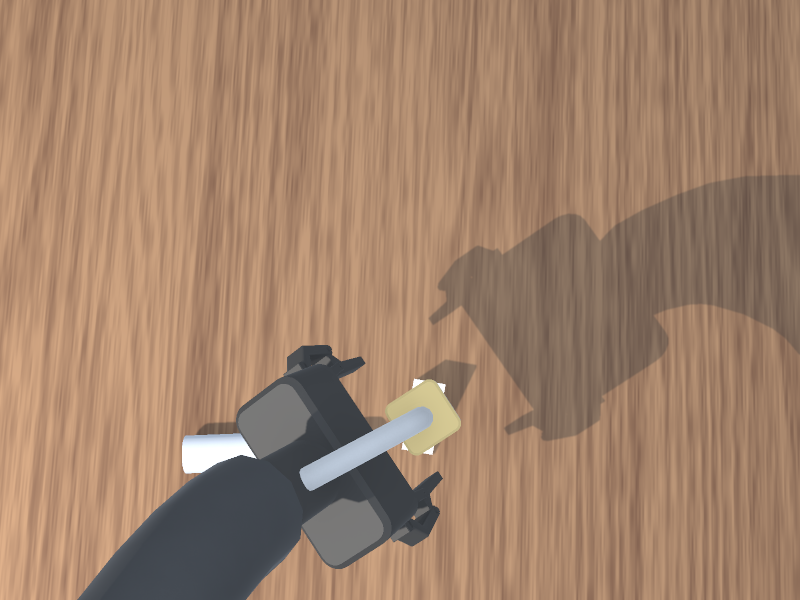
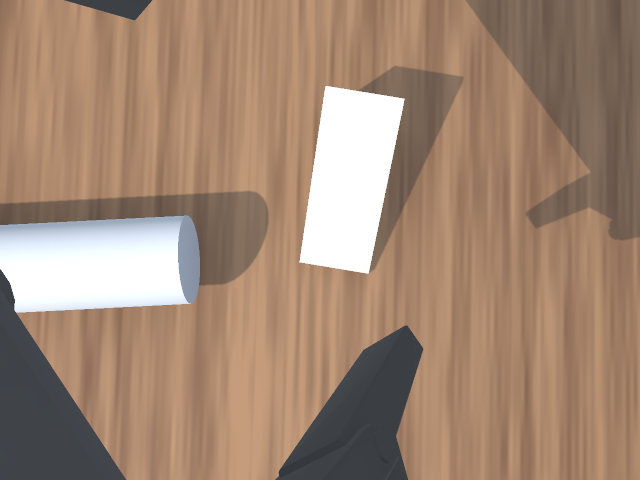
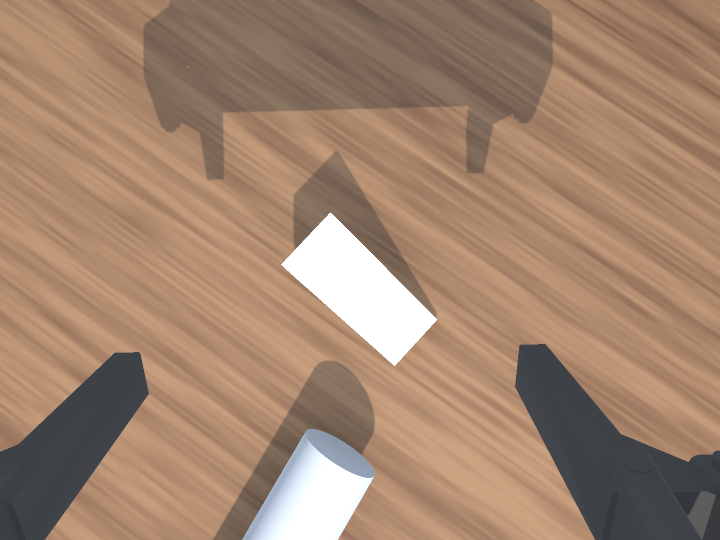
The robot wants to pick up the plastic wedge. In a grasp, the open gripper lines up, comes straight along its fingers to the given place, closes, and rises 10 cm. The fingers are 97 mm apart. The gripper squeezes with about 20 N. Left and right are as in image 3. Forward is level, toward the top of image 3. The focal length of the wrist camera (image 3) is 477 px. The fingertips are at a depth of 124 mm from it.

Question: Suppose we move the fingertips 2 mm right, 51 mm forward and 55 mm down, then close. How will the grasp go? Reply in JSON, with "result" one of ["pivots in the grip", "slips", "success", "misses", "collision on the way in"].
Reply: {"result": "slips"}

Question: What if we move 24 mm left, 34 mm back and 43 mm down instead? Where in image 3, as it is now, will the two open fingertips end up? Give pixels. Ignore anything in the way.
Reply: [131, 456] and [411, 451]

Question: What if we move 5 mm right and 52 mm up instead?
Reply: [14, 422] and [657, 410]

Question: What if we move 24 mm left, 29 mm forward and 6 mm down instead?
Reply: [70, 263] and [419, 256]

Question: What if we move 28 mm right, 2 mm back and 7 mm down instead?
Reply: [256, 378] and [610, 371]

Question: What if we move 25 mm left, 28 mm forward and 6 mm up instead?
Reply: [38, 267] and [419, 258]

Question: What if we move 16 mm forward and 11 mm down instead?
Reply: [164, 313] and [503, 306]

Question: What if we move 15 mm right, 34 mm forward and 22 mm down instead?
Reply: [230, 254] and [541, 247]
